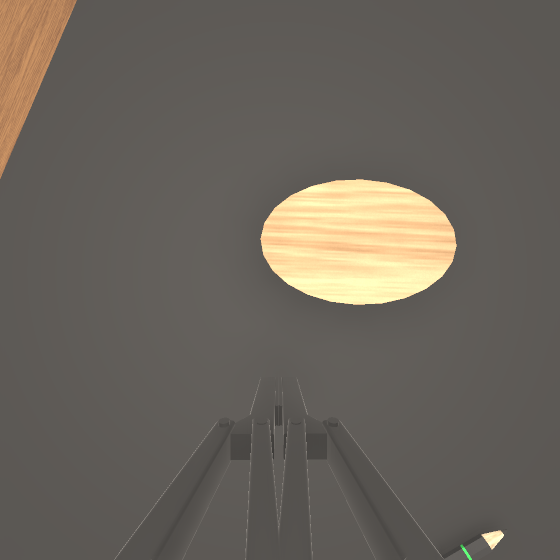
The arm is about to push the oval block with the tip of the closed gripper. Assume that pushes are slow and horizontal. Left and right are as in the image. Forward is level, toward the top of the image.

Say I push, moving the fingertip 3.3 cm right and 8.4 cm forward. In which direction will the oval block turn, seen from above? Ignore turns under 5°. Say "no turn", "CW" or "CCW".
CW

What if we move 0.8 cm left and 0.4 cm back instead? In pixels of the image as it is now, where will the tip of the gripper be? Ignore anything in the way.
(264, 391)

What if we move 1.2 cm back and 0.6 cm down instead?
(278, 400)

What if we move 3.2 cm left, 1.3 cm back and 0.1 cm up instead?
(225, 407)

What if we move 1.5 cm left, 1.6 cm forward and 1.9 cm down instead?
(256, 350)

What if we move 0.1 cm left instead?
(276, 385)
